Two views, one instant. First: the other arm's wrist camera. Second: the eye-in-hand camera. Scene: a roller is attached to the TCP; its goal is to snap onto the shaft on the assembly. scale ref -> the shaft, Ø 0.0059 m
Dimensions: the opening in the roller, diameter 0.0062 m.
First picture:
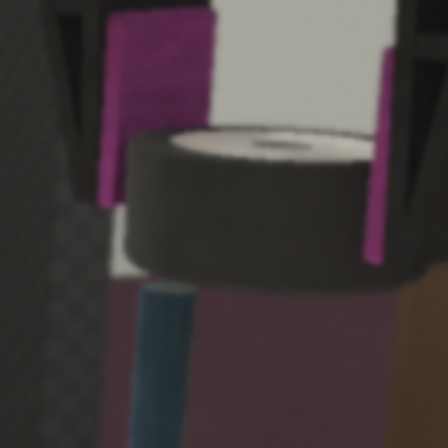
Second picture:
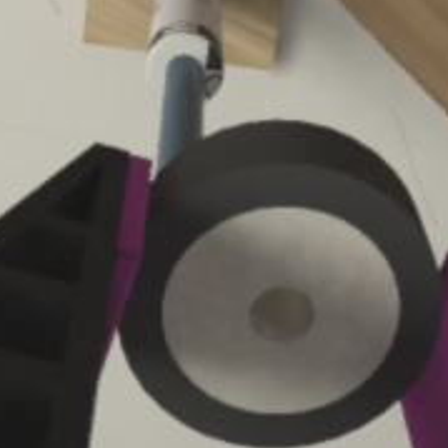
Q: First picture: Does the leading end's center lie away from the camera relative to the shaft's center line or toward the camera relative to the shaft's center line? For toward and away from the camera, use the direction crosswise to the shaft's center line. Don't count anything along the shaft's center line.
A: toward
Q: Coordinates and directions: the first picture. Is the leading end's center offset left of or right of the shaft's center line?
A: right
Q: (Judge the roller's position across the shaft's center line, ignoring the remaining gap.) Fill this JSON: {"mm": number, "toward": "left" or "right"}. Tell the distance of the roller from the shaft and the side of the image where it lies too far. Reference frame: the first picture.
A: {"mm": 11, "toward": "right"}
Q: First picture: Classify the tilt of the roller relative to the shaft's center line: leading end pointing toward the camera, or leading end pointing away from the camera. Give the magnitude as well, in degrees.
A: toward, 1°
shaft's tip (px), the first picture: (168, 287)
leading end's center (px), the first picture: (273, 266)
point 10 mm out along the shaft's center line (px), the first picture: (176, 192)
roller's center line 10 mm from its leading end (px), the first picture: (280, 169)
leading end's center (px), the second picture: (277, 256)
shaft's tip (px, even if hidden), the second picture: (175, 252)
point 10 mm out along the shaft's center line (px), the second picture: (172, 298)
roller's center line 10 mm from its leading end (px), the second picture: (281, 302)
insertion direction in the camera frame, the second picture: [-0.14, -0.42, 0.89]
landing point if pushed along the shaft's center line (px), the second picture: (275, 241)
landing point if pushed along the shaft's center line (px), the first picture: (270, 299)
